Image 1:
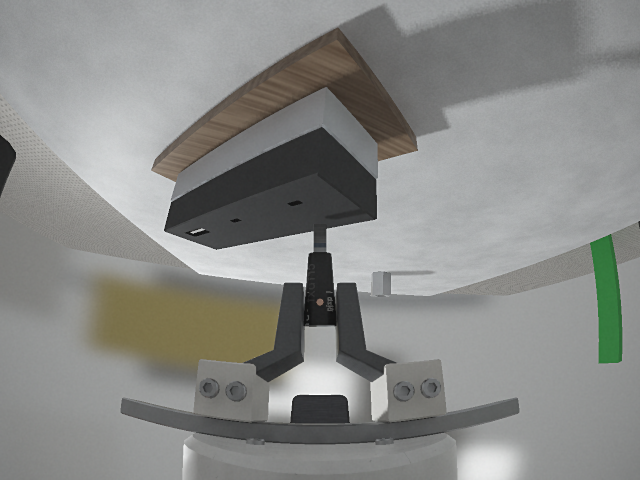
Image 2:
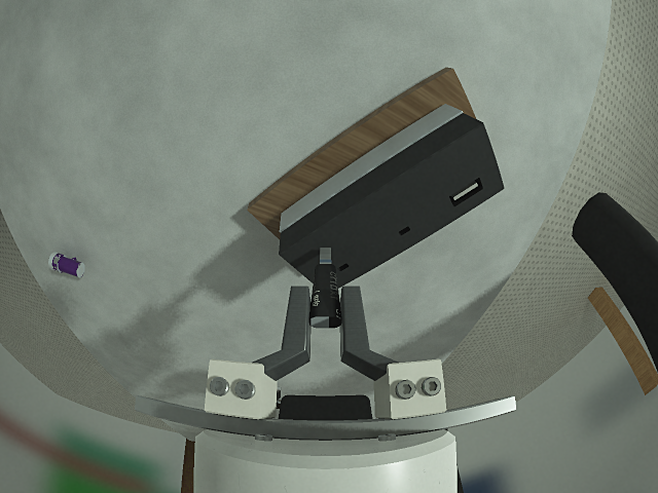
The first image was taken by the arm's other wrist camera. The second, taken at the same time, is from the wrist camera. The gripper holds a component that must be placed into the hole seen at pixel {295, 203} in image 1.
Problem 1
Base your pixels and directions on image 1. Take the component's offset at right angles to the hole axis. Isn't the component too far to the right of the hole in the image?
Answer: Yes

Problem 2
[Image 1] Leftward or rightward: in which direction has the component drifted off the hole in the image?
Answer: Rightward

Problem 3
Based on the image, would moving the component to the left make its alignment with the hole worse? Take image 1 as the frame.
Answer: No

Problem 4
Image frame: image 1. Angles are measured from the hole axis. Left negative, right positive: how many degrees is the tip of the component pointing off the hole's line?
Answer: -4°

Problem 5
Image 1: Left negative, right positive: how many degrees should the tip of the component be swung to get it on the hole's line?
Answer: 4°

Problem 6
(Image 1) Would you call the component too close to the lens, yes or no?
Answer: No

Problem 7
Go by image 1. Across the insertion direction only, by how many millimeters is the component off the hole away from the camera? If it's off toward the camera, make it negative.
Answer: +13.0 mm

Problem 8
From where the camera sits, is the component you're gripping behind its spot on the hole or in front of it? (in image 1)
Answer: Behind

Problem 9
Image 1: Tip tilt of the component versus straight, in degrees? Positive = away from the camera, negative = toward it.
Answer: +3°

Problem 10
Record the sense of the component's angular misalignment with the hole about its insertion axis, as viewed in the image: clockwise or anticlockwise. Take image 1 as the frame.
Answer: clockwise
